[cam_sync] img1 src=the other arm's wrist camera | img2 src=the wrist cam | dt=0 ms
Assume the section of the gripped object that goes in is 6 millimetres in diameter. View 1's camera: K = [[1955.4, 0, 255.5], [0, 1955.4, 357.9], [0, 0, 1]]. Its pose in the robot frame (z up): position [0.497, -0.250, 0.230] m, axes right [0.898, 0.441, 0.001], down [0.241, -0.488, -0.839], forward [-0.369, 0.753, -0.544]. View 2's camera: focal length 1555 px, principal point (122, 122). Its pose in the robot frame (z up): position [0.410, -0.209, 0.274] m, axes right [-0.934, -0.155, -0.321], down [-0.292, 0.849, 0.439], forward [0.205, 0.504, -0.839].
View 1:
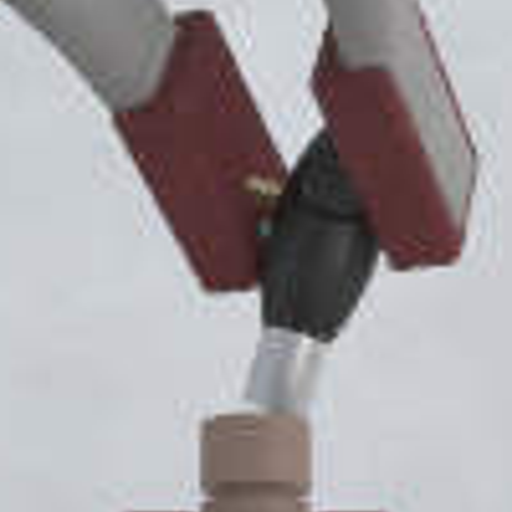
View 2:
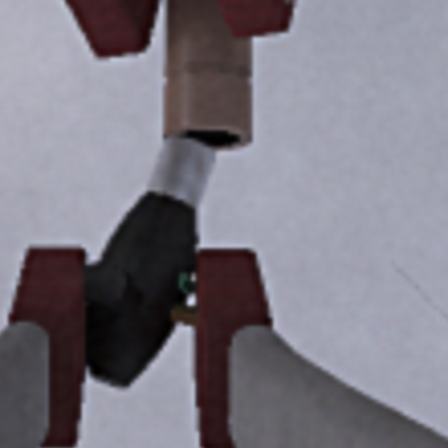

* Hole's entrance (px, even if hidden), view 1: (255, 424)
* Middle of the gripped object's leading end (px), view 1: (274, 409)
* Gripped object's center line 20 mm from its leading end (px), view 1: (337, 192)
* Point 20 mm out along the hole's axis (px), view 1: (255, 207)
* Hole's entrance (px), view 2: (208, 139)
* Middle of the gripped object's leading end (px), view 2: (190, 147)
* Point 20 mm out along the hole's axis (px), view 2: (208, 323)
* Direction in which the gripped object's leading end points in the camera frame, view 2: [0.33, -0.89, 0.31]
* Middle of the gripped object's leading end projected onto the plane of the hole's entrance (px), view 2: (190, 138)
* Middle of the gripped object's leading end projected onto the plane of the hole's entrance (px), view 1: (274, 421)
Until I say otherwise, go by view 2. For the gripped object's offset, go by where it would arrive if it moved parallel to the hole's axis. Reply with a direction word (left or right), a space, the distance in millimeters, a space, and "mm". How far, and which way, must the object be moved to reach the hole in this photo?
right 2 mm
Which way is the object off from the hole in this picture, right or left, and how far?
Left, 2 mm
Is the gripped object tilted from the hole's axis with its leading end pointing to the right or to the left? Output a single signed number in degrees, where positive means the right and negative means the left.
18
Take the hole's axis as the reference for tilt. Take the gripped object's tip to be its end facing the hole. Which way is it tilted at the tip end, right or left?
right
